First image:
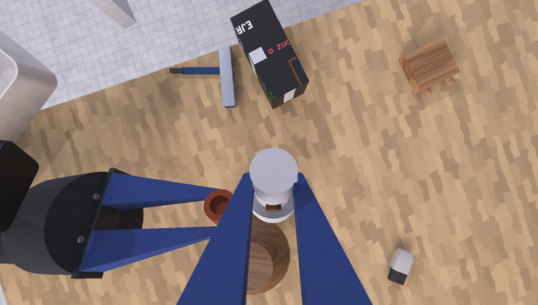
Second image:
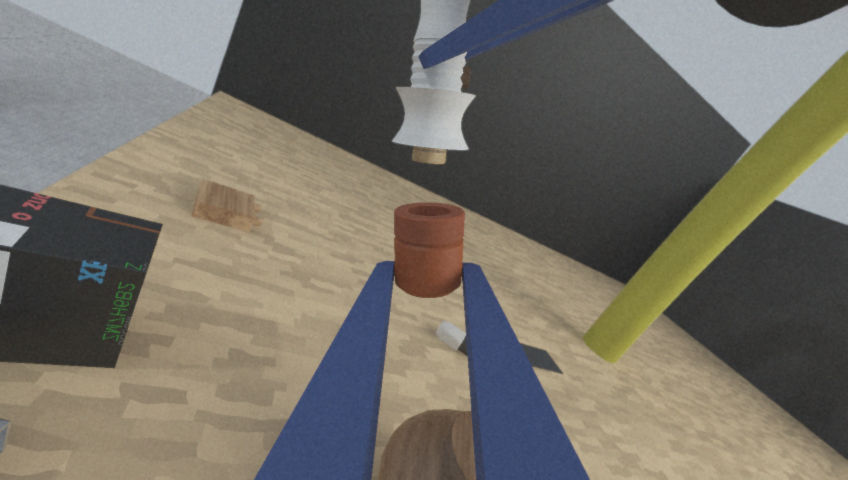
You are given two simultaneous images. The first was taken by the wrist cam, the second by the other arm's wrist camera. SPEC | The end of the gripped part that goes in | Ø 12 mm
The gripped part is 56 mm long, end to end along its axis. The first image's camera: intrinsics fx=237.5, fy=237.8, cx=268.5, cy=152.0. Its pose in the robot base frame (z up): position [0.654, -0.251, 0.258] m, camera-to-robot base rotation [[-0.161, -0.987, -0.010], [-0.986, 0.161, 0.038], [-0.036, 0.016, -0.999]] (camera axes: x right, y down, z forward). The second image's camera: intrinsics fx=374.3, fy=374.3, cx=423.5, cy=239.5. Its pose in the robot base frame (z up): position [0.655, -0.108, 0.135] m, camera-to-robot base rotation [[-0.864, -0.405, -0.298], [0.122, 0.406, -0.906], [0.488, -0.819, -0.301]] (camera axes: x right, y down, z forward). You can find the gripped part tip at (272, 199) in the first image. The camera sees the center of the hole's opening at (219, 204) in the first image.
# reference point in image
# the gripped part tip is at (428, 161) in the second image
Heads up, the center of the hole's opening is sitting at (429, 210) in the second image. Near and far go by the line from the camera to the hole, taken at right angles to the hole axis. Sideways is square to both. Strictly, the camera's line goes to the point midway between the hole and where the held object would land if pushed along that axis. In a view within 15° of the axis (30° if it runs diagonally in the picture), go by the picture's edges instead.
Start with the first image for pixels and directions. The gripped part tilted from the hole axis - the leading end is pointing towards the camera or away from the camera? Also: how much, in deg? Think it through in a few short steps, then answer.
If it were straight, the gripped part would be seen about 16° from end-on
It's seen about 11° from end-on
Its back end leans 16 - 11 = 5° towards the camera, so its leading end points away from the camera
So: 5° away

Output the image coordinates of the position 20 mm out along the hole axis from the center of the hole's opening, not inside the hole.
(212, 195)

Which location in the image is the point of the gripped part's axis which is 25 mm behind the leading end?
(273, 189)

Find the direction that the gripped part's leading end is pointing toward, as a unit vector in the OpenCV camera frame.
[0.01, 0.38, 0.92]

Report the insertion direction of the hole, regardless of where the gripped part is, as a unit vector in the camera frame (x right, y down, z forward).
[0.02, 0.46, 0.89]

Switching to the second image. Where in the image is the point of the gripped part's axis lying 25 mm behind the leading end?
(436, 88)

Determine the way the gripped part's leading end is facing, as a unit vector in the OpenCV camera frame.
[-0.10, 0.94, 0.31]

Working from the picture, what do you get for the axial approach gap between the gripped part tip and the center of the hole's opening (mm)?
9.8

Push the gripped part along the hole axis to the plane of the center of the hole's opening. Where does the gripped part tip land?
(428, 188)

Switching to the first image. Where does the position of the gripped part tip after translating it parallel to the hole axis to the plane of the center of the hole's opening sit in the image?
(272, 204)

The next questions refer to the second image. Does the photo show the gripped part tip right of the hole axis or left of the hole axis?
Left
